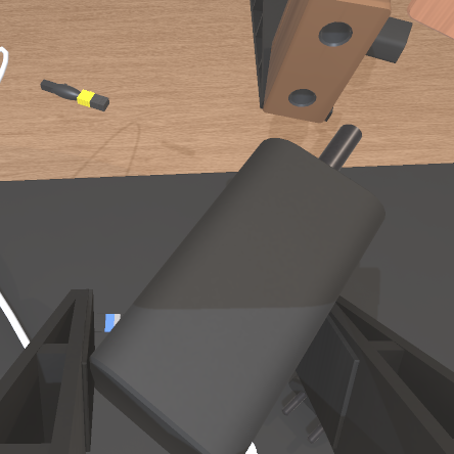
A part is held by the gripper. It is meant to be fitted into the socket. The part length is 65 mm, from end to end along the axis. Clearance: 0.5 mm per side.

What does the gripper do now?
Swing the part's rear end 23 degrees to the right and 9 degrees away from the viewer, pivoting on its leading end. Twist it 4 degrees anticlockwise, as seen from its rear end. Shift the part 3.6 mm to the left and 9.5 mm toward the viewer. Then guide it straight in.
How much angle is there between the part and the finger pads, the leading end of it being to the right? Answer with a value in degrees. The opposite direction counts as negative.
39
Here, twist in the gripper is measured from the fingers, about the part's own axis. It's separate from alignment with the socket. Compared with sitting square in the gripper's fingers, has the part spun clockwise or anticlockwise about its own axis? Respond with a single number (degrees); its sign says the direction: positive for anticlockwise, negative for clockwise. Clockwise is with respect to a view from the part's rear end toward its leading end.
-4
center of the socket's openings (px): [317, 68]
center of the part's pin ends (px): [329, 157]
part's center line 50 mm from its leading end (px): [197, 344]
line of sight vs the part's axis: 49 degrees
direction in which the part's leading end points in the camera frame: [0.62, -0.69, 0.37]
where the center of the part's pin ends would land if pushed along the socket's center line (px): [332, 98]
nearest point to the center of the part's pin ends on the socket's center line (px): [312, 128]
